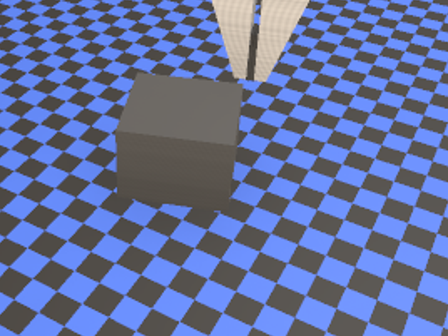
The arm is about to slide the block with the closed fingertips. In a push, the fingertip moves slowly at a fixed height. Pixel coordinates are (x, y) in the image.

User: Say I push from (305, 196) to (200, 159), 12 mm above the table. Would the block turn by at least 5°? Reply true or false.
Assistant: false

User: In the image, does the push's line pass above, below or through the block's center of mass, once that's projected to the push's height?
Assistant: Through it

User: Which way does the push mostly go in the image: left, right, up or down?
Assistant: left
